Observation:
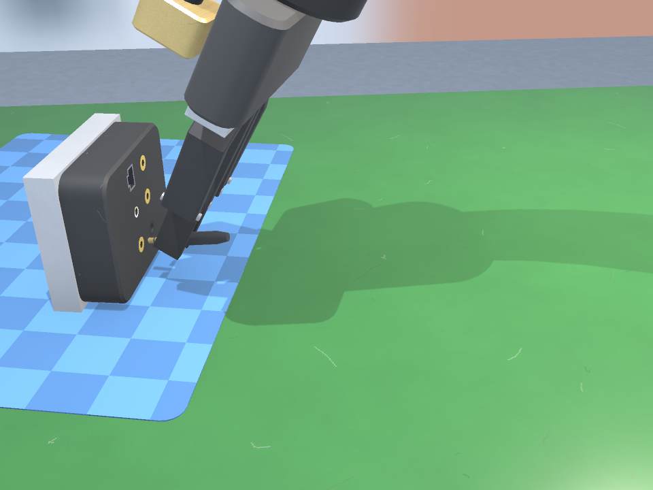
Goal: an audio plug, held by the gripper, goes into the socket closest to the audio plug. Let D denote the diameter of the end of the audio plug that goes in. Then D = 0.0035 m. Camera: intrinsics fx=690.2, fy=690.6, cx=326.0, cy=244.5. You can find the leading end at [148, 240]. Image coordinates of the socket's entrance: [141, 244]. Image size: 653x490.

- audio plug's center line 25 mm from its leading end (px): [185, 238]
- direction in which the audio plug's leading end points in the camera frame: [-0.96, 0.04, 0.29]
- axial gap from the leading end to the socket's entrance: 3.2 mm
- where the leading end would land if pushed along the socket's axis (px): [143, 240]
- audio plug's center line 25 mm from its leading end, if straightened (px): [188, 242]
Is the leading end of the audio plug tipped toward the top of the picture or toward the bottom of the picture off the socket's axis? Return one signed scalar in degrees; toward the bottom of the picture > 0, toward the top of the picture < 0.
4
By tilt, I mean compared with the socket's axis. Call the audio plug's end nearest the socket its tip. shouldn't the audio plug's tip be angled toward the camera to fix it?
yes
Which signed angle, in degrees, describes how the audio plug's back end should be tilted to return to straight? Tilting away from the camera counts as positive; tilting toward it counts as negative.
+13°
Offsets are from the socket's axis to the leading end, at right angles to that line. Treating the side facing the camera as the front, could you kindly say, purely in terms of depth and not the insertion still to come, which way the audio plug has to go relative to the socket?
Toward the front
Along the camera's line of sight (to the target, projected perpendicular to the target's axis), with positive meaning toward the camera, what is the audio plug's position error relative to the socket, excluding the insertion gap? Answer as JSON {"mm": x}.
{"mm": -3.8}
